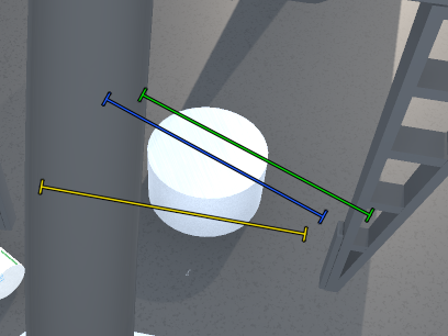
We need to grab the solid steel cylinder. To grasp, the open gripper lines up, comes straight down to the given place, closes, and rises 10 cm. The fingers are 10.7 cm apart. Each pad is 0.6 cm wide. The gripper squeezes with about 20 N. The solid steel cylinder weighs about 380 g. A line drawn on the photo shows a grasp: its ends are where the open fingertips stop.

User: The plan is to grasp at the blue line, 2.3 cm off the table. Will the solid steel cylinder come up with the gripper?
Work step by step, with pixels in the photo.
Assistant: Open fingertips: (106, 99) and (323, 216)
Way in: clear.
The fingers overlap it by 0.4 cm from their tips.
Width at the pads: 4.8 cm
Once gripped, the pads press on it head-on.
Weight: about 380 g
Center of mass: (206, 170), 0.1 cm horizontally from the middle of where it's gripped
The pads can hold that.
Answer: Yes.
